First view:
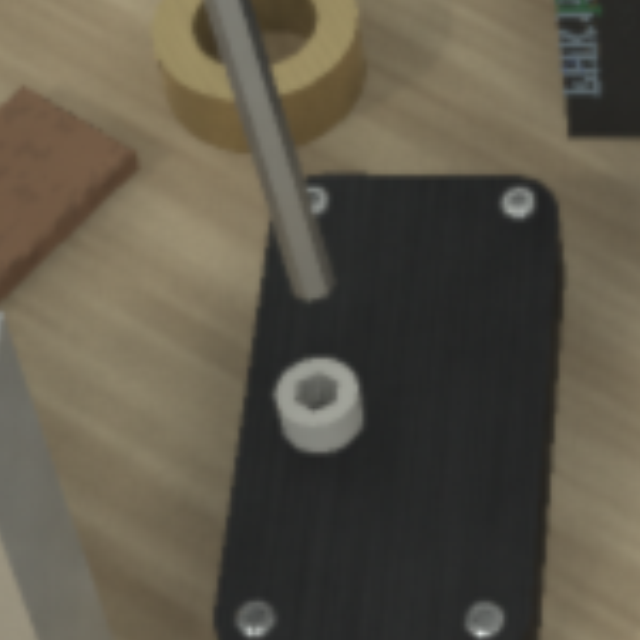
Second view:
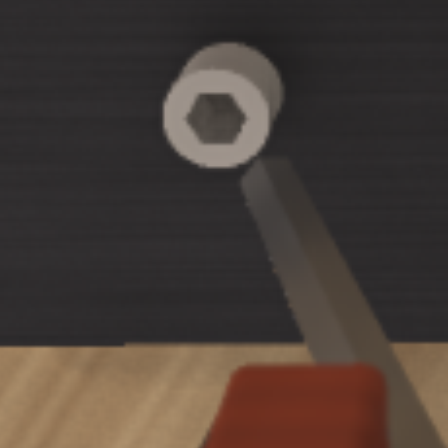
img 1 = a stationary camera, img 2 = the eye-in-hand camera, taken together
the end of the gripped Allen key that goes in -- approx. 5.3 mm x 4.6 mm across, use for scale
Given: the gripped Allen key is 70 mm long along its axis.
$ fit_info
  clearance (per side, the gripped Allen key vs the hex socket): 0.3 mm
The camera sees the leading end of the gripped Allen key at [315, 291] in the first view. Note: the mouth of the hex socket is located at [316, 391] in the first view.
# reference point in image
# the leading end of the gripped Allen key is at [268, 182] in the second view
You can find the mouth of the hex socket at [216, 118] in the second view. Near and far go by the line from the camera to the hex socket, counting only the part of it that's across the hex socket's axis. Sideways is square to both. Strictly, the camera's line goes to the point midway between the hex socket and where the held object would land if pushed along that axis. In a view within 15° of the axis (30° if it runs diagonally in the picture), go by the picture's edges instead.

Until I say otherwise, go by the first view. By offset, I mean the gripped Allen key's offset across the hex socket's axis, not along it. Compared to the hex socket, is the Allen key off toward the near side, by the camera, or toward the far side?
Toward the far side, 7.0 mm.
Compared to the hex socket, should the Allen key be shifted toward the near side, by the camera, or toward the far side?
Toward the near side, 7.0 mm.
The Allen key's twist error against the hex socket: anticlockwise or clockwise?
The twist error is clockwise.
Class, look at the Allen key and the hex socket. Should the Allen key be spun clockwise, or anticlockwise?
anticlockwise
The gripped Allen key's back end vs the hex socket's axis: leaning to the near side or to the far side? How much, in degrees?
far side, 22°
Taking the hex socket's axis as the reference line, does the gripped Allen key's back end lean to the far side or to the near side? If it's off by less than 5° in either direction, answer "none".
far side
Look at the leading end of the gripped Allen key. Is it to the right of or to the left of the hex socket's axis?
right
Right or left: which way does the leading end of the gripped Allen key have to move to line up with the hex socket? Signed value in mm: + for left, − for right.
2.4
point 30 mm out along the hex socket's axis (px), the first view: [286, 250]
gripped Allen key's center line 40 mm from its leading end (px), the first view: [232, 16]
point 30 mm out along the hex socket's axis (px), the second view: [122, 297]
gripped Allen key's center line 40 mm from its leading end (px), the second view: [358, 370]
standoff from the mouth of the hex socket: 11.5 mm
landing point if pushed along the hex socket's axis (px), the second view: [293, 122]
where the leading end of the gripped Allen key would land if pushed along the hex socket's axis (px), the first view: [326, 343]
